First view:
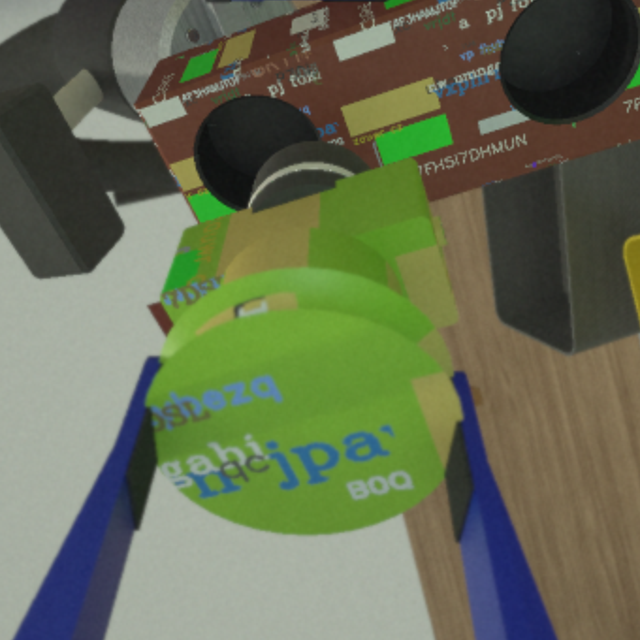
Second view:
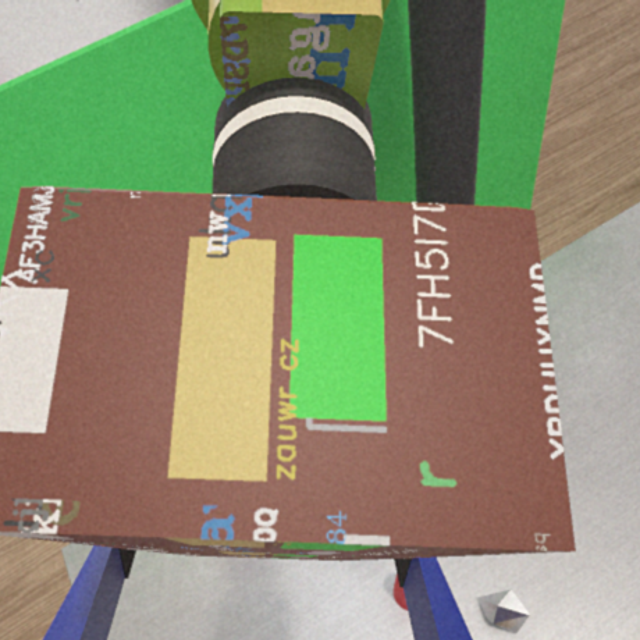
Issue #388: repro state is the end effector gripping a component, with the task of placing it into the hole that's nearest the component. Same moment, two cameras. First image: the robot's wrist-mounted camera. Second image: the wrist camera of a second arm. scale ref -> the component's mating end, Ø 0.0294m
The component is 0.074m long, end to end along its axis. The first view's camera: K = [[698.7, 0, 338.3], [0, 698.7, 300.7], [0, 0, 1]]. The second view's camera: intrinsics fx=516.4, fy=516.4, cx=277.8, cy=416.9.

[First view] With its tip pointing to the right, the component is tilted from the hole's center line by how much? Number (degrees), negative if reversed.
1
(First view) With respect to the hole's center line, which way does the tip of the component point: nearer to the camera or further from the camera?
Further
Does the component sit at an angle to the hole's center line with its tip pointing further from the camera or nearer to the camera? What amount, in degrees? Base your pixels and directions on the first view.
2 degrees further
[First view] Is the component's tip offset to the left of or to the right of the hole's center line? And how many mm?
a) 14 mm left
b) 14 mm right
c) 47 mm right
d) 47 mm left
b
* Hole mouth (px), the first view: (259, 159)
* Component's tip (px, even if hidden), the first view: (316, 199)
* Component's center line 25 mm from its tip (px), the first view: (313, 256)
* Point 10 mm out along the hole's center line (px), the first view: (256, 177)
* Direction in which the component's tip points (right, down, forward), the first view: [0.00, -0.58, 0.81]
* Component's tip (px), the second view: (294, 239)
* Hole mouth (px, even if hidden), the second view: (259, 303)
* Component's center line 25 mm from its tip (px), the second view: (292, 125)
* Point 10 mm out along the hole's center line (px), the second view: (262, 241)
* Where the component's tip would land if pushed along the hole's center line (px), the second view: (291, 344)
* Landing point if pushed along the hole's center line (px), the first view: (317, 160)
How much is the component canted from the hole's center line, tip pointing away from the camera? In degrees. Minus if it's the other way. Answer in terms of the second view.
0
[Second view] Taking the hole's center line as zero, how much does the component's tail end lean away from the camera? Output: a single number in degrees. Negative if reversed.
0
